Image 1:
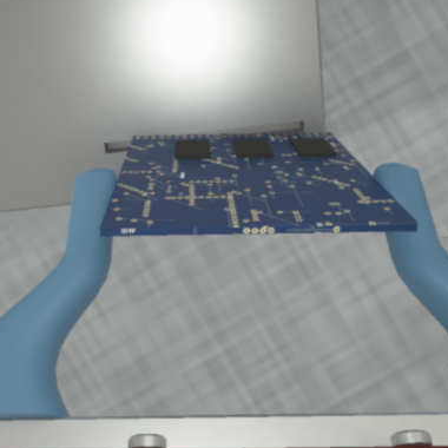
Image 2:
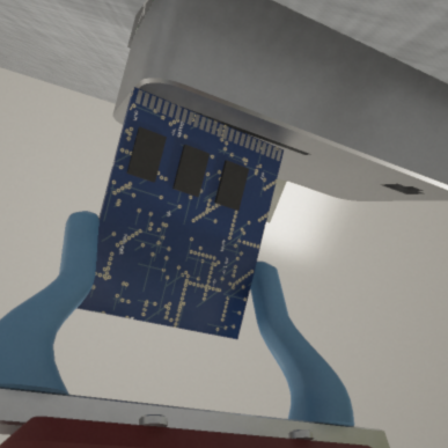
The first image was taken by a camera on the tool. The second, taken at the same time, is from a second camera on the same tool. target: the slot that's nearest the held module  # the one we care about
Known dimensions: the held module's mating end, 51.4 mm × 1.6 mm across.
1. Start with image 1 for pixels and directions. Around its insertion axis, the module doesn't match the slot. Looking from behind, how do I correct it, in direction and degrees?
Counter-clockwise by 5.6°
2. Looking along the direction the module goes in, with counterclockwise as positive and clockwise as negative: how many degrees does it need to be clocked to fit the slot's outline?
5.6°
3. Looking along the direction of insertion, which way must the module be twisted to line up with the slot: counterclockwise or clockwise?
counterclockwise
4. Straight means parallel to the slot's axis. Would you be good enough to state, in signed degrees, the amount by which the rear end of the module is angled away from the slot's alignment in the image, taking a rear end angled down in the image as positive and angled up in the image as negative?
+3.9°
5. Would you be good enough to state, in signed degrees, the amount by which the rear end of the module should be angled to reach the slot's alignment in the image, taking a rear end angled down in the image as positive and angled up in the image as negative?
-3.9°
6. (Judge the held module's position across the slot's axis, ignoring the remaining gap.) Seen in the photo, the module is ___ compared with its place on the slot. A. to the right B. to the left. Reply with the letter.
A
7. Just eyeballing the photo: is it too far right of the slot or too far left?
It's too far right.
